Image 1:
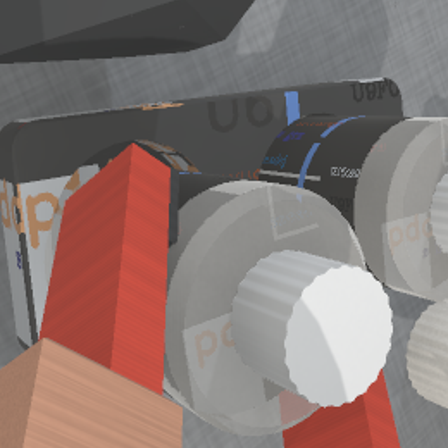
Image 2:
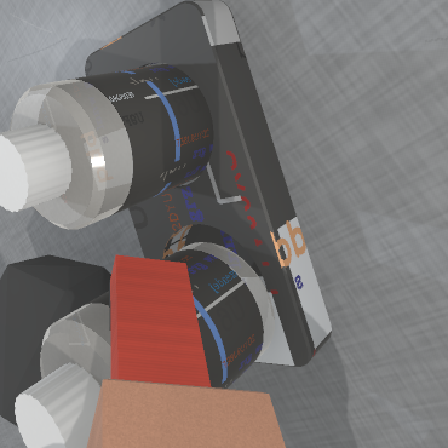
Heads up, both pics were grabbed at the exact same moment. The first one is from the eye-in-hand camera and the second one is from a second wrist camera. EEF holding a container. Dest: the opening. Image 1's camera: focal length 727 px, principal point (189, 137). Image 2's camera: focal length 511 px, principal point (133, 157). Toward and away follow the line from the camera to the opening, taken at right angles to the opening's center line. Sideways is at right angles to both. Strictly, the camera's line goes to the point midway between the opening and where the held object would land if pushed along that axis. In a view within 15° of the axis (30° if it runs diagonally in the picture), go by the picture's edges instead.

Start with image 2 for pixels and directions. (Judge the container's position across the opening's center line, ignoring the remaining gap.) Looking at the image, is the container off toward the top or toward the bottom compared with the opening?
It's off toward the bottom of the image.
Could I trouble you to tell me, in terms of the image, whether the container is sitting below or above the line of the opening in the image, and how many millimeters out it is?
Below, 5 mm
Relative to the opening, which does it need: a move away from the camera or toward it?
away
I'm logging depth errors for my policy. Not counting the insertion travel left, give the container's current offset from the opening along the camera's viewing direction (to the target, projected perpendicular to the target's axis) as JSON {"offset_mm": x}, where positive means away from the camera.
{"offset_mm": -2}
